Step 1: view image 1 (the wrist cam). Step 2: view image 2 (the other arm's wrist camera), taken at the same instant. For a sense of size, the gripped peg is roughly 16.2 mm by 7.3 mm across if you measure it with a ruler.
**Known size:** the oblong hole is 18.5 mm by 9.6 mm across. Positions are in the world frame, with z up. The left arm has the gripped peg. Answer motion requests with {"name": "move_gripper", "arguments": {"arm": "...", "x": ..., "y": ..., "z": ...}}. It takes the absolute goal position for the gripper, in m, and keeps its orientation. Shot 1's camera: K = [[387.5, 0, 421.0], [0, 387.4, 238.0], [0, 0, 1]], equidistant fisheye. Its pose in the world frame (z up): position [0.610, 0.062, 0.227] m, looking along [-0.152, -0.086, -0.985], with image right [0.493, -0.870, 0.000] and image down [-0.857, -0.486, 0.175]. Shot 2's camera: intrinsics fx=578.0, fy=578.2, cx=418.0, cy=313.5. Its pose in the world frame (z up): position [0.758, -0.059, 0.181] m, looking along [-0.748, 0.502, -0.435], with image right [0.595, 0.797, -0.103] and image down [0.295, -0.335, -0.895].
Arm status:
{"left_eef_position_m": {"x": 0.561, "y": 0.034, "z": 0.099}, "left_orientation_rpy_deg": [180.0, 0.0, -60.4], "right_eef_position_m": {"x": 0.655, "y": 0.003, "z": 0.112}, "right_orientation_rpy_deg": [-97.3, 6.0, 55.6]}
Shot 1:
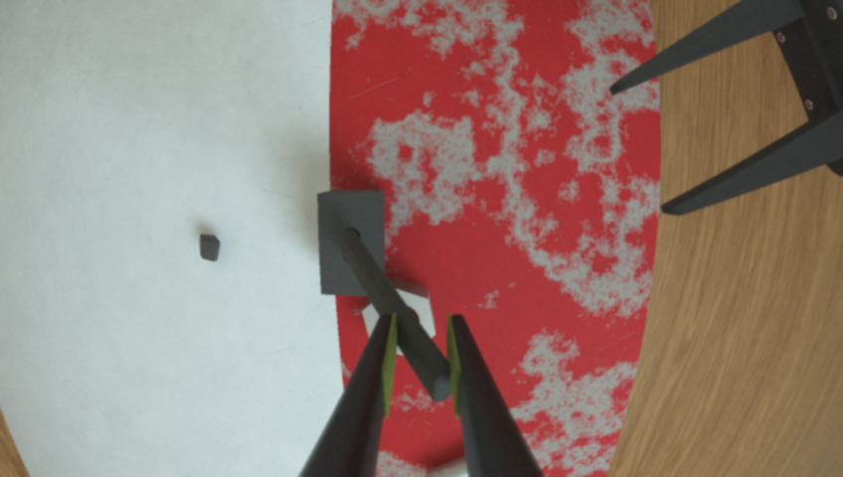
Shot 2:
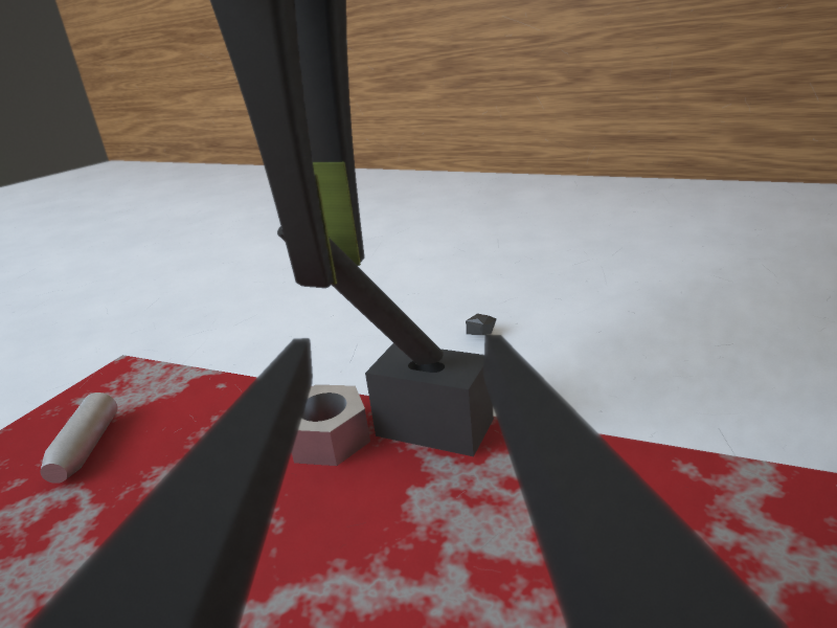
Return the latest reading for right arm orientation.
[-97.3, 6.0, 55.6]
